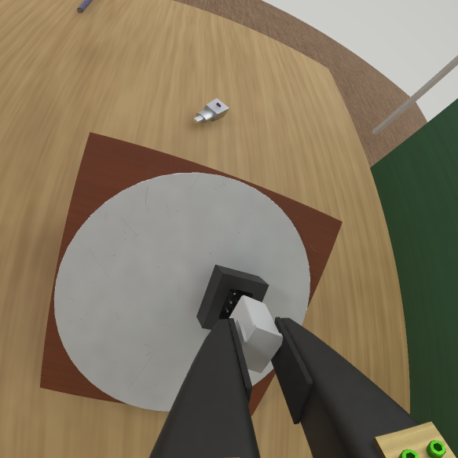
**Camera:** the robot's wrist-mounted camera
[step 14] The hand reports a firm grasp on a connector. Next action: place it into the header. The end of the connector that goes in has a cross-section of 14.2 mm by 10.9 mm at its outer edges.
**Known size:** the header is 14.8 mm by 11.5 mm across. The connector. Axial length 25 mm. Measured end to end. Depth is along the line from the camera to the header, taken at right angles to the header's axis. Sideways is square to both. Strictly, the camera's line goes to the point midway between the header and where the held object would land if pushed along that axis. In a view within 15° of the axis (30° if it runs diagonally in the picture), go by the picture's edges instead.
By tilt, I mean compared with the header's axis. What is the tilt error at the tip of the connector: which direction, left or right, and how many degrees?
Right, 9.7°
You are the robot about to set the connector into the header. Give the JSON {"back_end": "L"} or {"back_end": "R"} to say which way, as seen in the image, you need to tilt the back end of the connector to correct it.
{"back_end": "R"}
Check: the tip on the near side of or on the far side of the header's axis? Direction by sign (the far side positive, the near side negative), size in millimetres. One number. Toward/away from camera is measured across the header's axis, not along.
-1
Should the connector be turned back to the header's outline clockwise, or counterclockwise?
counterclockwise
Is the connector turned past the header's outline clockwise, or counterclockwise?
clockwise
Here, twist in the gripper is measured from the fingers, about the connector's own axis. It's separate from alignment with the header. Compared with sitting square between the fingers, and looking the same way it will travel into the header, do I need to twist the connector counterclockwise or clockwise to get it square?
counterclockwise
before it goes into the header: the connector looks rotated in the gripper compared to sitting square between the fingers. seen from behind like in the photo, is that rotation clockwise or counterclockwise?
clockwise
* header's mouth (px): (236,306)
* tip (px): (245,314)
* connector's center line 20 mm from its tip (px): (256,343)
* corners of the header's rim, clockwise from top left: (230,287), (254,293), (241,324), (217,319)
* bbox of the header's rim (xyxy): [217, 287, 254, 324]
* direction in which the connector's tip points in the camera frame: [0.00, -0.39, 0.92]
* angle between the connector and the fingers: 0.0°
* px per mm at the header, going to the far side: 2.0
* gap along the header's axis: 10 mm
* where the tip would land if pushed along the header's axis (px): (237,303)
